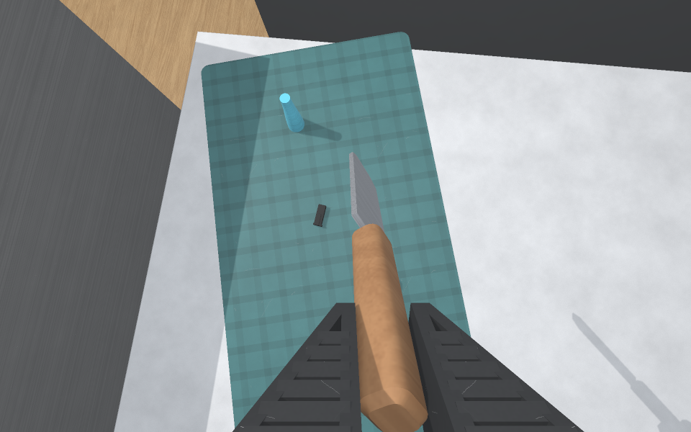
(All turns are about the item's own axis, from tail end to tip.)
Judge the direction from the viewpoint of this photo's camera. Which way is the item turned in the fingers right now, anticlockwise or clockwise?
anticlockwise
